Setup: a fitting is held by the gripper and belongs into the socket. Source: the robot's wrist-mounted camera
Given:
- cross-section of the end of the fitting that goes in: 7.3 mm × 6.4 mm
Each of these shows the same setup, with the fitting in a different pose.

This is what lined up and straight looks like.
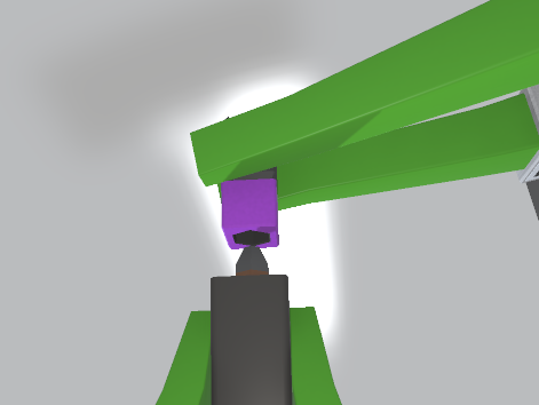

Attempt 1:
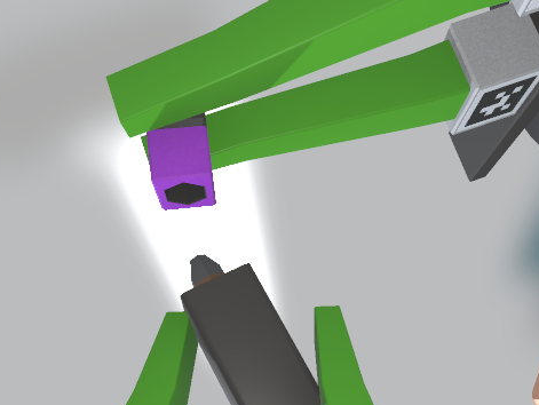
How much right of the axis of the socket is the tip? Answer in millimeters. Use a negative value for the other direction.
0.7

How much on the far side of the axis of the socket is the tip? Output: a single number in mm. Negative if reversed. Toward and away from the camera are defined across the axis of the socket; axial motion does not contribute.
8.9

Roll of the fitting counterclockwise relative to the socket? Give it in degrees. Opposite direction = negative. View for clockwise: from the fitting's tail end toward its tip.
-3
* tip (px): x=197, y=259

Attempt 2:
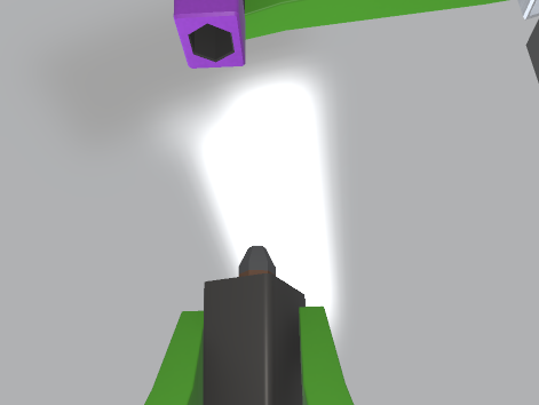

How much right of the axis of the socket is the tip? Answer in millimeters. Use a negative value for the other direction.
8.2

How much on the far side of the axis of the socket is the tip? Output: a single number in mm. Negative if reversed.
16.7

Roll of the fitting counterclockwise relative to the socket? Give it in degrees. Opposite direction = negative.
22
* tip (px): x=257, y=248

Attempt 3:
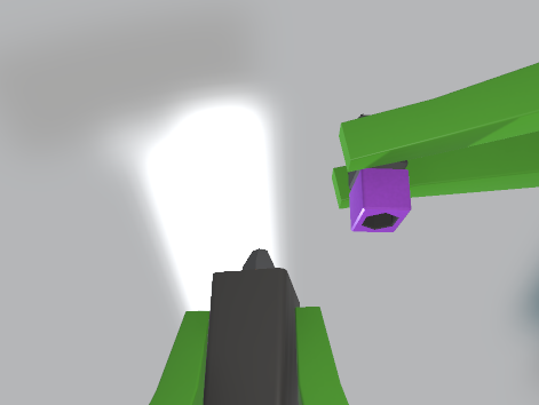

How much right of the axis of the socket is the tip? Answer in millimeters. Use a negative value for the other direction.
-25.9

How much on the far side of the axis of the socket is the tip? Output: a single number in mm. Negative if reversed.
-10.9

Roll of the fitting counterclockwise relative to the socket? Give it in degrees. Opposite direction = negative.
16
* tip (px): x=260, y=252

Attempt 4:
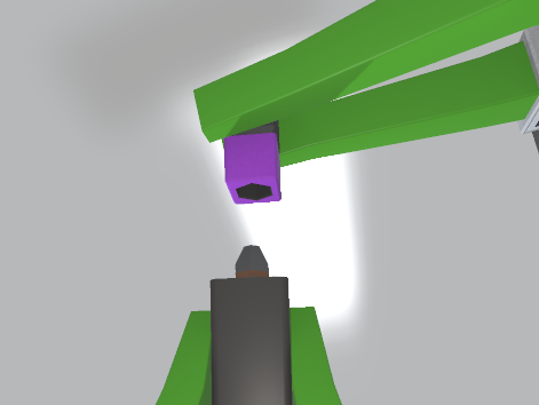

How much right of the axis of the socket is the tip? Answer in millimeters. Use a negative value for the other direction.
-0.9

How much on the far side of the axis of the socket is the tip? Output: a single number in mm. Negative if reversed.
-4.4

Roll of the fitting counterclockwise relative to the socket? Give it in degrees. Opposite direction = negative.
-3
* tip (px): x=251, y=247

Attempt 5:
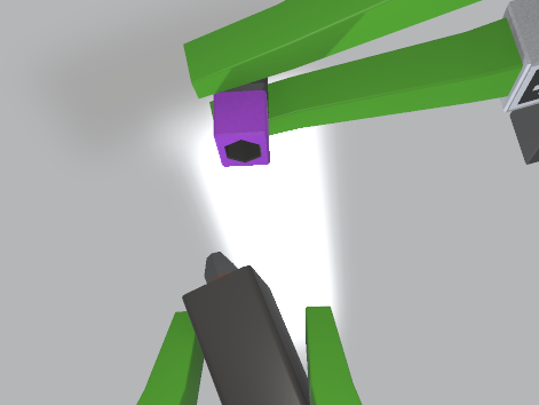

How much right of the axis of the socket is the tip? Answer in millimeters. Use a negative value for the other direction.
-6.2

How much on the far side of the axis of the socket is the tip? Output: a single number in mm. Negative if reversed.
1.0

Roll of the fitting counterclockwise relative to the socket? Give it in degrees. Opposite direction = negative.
10
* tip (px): x=214, y=256

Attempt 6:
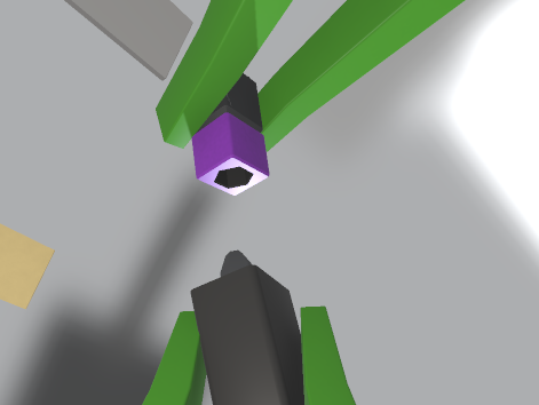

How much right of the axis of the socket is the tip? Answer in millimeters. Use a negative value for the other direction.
-2.0

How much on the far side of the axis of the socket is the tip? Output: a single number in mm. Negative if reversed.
1.9

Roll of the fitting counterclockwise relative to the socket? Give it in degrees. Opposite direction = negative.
-16
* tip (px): x=233, y=254
